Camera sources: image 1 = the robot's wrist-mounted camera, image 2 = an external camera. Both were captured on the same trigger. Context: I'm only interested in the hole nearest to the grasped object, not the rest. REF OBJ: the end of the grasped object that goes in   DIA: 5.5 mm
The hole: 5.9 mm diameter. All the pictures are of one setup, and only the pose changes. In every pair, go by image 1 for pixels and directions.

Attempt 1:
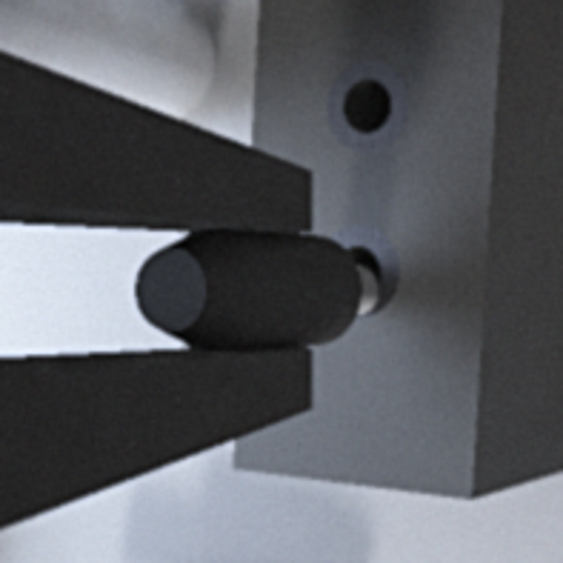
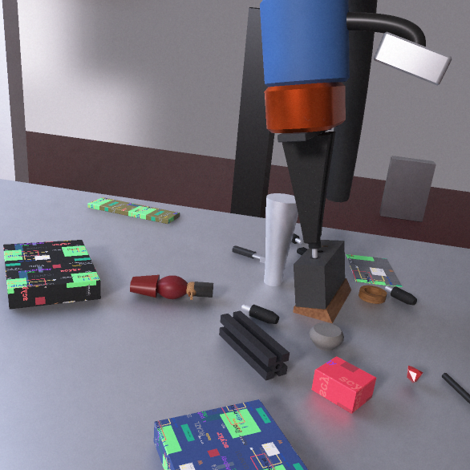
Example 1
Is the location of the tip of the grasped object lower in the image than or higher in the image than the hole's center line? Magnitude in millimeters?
lower, 2.1 mm

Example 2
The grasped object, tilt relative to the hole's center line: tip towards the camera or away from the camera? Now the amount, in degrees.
0 deg

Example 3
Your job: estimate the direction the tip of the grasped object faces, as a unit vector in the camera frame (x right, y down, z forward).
[0.42, 0.00, 0.91]

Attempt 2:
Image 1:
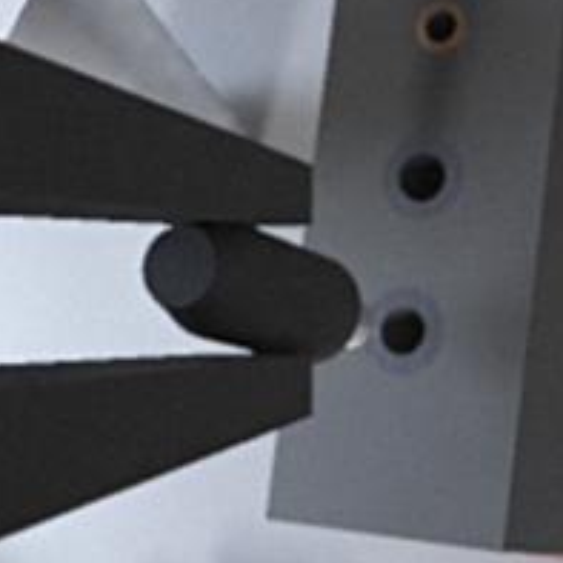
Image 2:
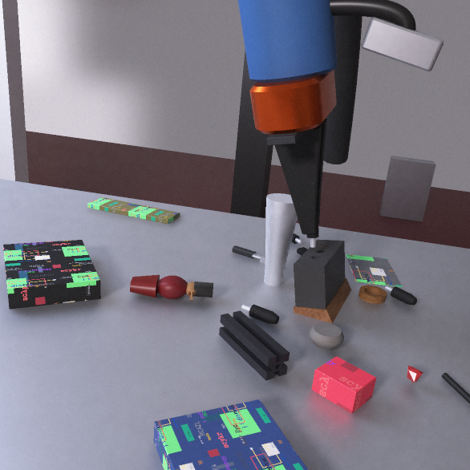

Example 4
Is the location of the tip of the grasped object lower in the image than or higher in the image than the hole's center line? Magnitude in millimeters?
lower, 1.0 mm

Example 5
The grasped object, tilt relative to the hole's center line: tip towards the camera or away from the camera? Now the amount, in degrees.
0 deg

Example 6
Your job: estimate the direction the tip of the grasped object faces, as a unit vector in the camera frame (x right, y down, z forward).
[0.39, 0.16, 0.91]

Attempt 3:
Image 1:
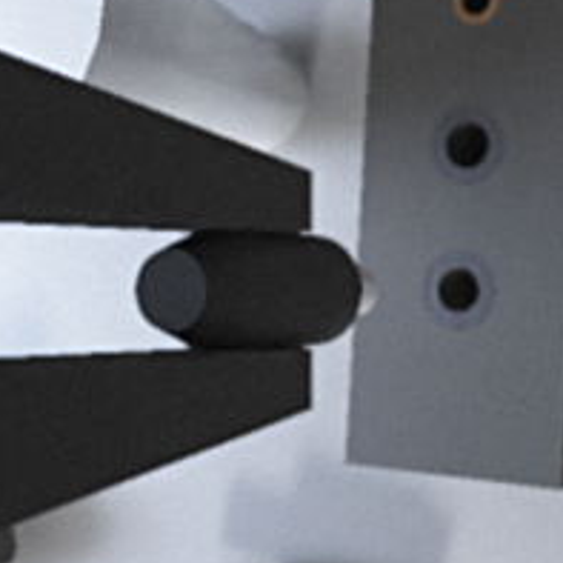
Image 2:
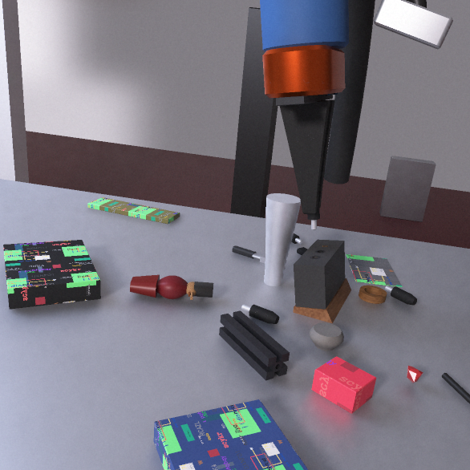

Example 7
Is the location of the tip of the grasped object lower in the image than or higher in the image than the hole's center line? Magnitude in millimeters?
0.0 mm

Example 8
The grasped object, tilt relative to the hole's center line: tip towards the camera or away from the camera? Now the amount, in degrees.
0 deg

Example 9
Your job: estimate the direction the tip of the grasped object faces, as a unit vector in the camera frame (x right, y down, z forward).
[0.42, 0.00, 0.91]
